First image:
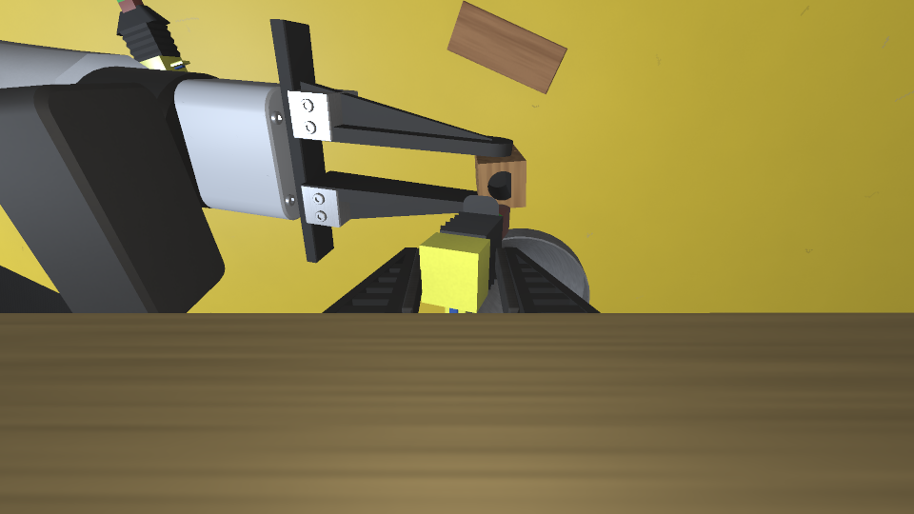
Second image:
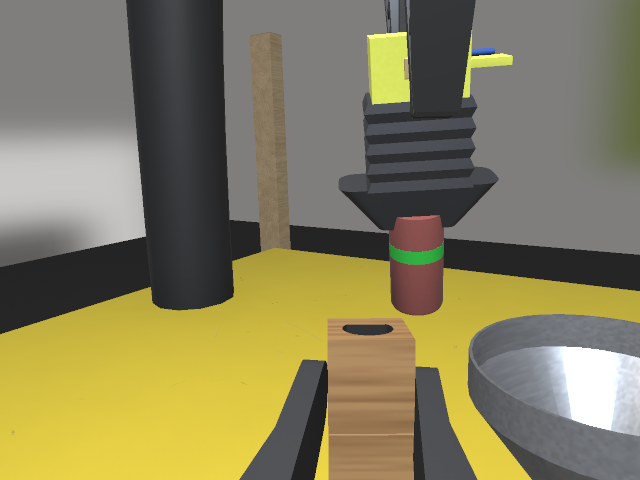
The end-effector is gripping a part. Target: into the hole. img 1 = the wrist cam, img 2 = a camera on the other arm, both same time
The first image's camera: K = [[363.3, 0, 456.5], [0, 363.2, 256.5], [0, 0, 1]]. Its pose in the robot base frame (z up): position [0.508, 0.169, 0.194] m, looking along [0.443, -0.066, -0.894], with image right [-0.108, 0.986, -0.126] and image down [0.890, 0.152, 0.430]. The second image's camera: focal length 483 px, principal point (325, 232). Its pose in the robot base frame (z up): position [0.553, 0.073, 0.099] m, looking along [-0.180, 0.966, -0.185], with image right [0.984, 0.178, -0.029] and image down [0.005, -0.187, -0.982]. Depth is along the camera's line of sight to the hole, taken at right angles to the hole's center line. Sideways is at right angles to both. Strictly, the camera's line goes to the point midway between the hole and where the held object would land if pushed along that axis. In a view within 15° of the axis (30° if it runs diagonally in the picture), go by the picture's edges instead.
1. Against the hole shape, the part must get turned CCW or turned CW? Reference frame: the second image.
CCW
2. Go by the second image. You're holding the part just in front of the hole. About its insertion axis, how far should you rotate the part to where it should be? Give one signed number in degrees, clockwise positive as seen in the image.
-4°
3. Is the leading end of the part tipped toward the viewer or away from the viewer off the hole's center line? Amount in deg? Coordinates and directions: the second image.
Away, 20°
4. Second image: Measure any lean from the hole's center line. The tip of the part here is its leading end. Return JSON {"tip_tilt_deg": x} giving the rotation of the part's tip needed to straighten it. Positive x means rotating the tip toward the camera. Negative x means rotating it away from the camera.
{"tip_tilt_deg": 20}
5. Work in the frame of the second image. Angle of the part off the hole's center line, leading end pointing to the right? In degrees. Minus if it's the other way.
+2
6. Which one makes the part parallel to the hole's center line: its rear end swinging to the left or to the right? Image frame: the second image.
Right
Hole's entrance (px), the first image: (502, 186)
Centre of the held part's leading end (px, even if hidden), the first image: (501, 218)
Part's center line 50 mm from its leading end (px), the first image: (453, 273)
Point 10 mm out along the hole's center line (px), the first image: (505, 193)
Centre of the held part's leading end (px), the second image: (416, 302)
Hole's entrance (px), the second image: (367, 328)
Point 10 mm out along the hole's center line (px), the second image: (367, 282)
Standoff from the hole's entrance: 6.0 mm
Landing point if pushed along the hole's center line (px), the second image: (416, 329)
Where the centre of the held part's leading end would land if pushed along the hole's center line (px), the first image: (500, 212)
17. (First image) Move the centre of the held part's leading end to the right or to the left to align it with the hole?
Right
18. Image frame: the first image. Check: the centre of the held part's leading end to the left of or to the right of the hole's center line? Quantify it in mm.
Left, 4.0 mm
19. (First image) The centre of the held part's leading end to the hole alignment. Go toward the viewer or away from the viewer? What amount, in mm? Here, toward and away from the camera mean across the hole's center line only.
Toward, 9.7 mm
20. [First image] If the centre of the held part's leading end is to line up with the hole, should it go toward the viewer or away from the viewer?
Toward
